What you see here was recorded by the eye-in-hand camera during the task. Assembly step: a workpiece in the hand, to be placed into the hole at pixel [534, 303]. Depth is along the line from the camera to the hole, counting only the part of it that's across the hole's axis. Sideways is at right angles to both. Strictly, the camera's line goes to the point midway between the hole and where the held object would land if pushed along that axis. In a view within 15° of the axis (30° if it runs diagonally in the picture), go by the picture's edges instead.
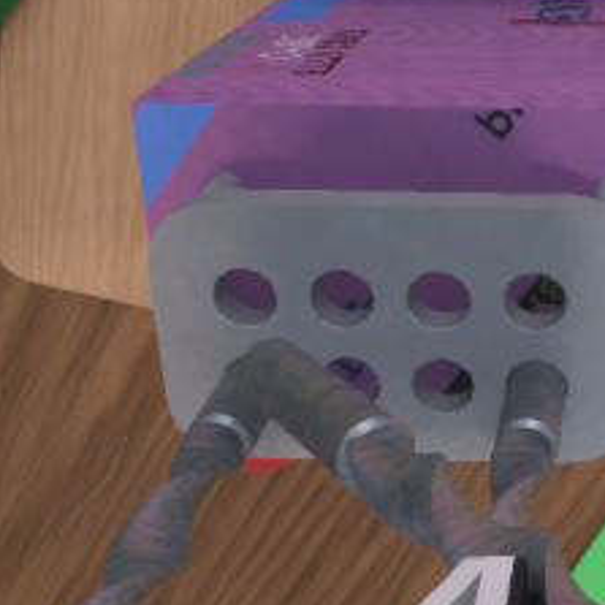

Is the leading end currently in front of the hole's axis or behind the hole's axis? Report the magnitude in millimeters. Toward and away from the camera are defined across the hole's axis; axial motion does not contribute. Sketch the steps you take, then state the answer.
Leading end at (269, 368), hole at (534, 303)
Gap along the axis ≈ 18.7 mm
Pushed straight in, it lands at (303, 312)
Its miss has a component of 92.2 px away from the viewer
Scale that way ≈ 5.9 px/mm
Offset = 92.2 / 5.9 = 15.6 mm
Final answer: behind, 15.6 mm

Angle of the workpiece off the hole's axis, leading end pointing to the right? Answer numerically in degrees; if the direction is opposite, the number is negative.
-26

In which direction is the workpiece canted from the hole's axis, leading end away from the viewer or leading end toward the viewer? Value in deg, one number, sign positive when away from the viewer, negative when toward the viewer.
23

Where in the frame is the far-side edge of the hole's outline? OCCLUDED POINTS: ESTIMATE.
(523, 329)

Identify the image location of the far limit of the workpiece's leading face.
(264, 394)

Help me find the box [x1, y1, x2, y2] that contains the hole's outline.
[503, 274, 565, 331]

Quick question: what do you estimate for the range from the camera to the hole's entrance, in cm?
19.5 cm

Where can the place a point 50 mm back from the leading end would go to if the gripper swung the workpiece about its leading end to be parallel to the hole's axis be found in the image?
(135, 591)

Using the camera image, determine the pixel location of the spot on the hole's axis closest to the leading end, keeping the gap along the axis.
(523, 358)
